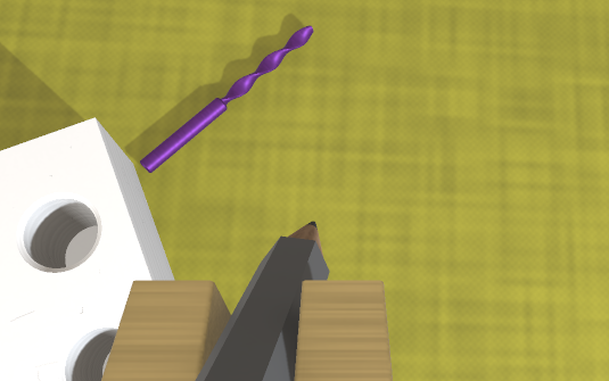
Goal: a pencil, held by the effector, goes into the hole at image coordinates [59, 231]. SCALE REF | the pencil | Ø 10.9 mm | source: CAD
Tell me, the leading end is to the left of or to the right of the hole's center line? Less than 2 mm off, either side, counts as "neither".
right
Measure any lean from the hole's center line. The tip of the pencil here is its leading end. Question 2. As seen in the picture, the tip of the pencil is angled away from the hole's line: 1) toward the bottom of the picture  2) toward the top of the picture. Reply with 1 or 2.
2
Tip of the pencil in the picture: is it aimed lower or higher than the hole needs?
higher
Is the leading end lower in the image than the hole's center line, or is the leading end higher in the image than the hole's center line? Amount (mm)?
lower, 1 mm
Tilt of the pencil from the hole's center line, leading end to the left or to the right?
right
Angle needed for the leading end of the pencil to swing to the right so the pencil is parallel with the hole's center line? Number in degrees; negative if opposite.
-5
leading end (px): (313, 223)
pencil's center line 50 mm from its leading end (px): (264, 340)
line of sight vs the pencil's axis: 18°
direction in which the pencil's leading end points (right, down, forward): [0.00, -0.18, 0.98]
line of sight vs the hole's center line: 21°
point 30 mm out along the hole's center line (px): (1, 195)
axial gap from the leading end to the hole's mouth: 17 mm
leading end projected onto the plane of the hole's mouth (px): (314, 241)
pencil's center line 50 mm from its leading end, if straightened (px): (306, 141)
